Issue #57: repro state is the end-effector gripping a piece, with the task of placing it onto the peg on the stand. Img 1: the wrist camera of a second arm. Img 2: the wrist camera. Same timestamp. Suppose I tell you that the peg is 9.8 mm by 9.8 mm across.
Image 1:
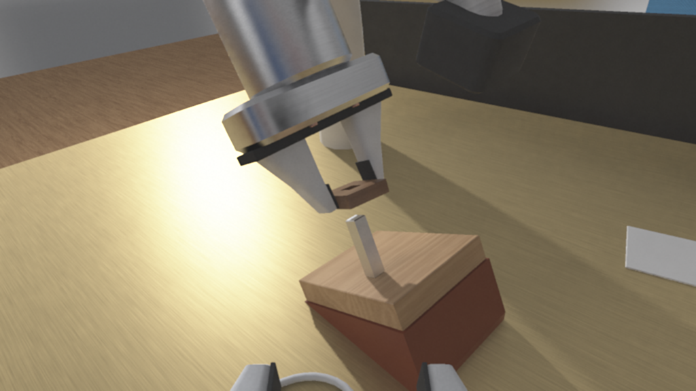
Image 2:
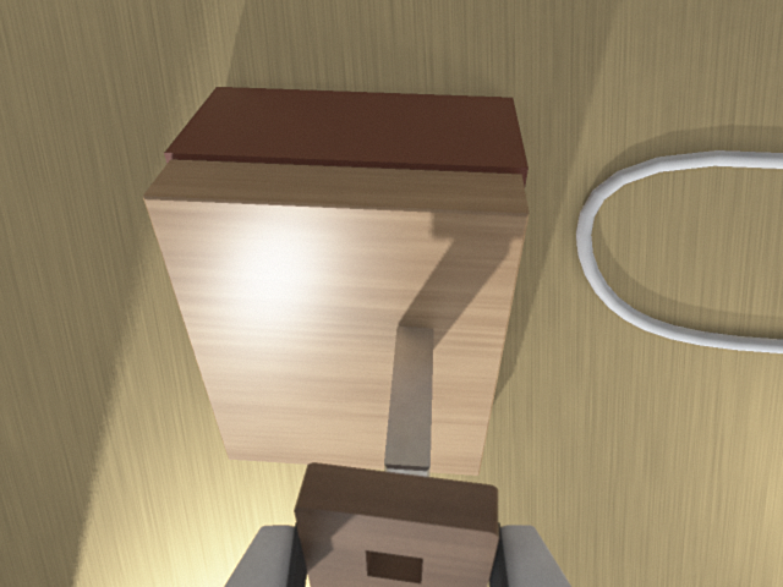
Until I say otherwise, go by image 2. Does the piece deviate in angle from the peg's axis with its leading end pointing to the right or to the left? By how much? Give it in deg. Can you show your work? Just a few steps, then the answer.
Leading end at (400, 521)
10 mm back along its center line: (393, 574)
If it were straight, that would be at (397, 575)
The difference has a component of 4.1 px to the left
At about 5.56 px/mm, that's 4.1 / 5.56 = 0.7 mm
Its back end leans asin(0.7 / 10) = 4° that way, so its leading end points to the right
Answer: 4 degrees right

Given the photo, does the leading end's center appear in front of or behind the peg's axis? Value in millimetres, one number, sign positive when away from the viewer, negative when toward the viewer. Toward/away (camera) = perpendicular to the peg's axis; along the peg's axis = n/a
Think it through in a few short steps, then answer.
Image 2: leading end at (400, 521), peg at (406, 480)
Image 1: leading end at (354, 200), peg at (354, 217)
Let g be the gap along the axis, d the offset away from image 2's camera, and s the offset to the right in image 2
s ≈ -0.7 mm
In image 2 it looks 7.6 mm out along the axis: 0.86 g + 0.51 d = 7.6
In image 1 it looks 3.5 mm across the axis (right is positive): -0.56 d - 0.83 s = 3.5
Solving: g = 11.9 mm, d = -5.2 mm
Answer: -5.2

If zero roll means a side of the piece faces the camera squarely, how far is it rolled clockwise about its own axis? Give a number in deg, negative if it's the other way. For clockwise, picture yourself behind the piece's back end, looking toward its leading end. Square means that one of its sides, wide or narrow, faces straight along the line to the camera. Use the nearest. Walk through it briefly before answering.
Across its leading end, its midline runs from (314, 510) to (489, 533)
Square to the camera, that would run from (314, 507) to (488, 536)
So it's rolled about 4° anticlockwise
Answer: -4

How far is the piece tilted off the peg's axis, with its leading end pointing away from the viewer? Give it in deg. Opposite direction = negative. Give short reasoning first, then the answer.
If it were straight, the piece would be seen about 63° from end-on
It's seen about 62° from end-on
Its back end leans 63 - 62 = 1° toward the viewer, so its leading end points away from the viewer
Answer: 1
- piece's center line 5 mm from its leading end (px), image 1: (352, 193)
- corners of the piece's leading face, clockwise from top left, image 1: (319, 209), (357, 192), (390, 191), (350, 209)
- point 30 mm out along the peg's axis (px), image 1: (339, 175)
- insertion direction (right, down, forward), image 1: [0.33, 0.92, 0.19]
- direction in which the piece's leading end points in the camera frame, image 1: [0.27, 0.95, 0.17]
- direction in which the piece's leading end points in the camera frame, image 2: [0.14, -0.63, 0.77]
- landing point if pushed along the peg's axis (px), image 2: (404, 467)
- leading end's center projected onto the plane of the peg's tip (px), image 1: (360, 217)
